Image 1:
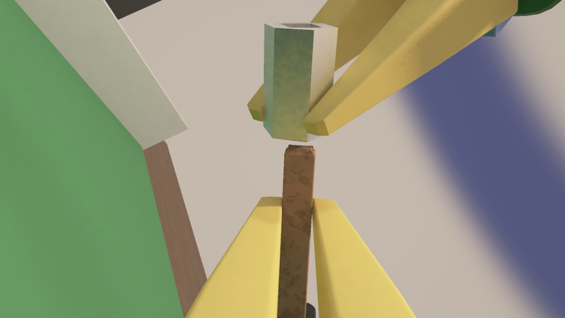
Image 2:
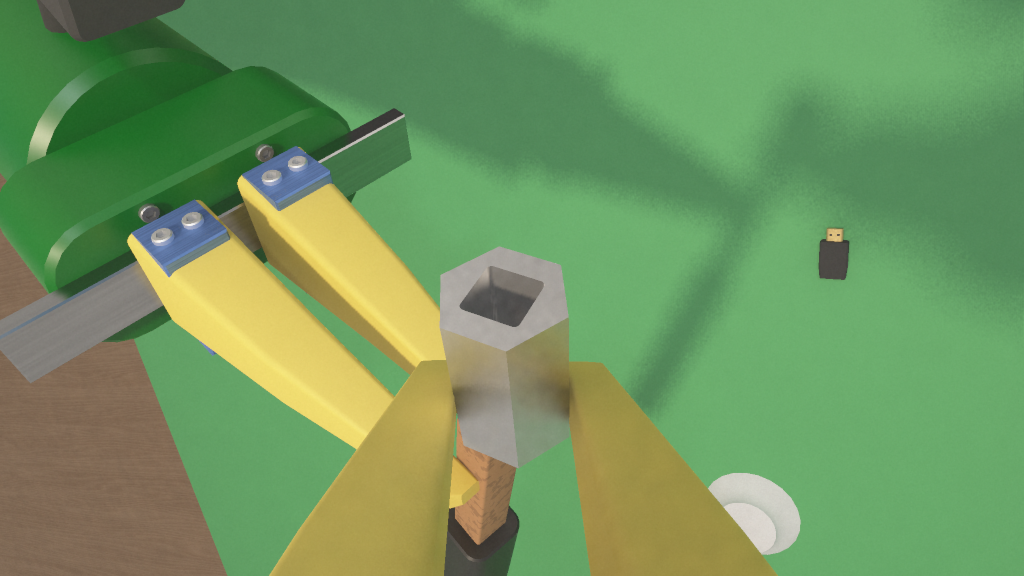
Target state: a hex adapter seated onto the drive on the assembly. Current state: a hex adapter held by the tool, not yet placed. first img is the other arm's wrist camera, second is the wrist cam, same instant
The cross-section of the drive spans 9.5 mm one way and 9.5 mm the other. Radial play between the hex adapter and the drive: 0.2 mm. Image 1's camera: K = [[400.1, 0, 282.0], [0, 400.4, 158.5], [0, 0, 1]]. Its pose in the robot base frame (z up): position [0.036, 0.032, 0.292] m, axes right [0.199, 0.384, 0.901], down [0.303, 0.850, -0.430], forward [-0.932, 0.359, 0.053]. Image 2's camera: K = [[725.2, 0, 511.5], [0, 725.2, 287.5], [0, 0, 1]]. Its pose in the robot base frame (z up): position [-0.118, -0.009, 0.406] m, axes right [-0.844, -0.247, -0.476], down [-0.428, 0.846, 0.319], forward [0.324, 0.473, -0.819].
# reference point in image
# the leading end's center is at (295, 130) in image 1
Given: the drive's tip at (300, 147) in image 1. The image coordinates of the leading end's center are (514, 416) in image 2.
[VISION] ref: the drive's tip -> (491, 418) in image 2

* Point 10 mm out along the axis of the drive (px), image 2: (494, 393)
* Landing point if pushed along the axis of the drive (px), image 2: (513, 427)
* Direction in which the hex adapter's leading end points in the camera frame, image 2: [0.06, 0.69, 0.72]
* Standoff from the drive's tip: 0.47 cm
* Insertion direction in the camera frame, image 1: [-0.04, 0.97, 0.23]
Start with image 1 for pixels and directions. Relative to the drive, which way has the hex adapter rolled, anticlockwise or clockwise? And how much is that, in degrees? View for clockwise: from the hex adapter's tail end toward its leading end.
Anticlockwise, 21.6°
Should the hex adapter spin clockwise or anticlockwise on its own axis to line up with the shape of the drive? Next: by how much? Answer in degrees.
Clockwise, 21.6°
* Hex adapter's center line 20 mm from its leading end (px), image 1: (298, 67)
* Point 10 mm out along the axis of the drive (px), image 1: (302, 115)
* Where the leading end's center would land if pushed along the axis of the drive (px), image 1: (294, 144)
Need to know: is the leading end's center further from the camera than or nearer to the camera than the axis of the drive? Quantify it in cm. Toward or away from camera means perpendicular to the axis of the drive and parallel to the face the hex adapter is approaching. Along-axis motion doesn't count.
Further, 0.39 cm
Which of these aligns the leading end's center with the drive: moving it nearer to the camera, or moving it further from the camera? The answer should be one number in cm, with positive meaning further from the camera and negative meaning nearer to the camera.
-0.39
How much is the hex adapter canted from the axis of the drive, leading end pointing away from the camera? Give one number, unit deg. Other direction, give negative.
11.1
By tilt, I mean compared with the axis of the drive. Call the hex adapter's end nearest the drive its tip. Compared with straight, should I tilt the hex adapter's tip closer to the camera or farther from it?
Closer to the camera.
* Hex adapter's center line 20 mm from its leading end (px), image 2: (507, 346)
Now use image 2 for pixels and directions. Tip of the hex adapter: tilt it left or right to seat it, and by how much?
Left by 8.5°
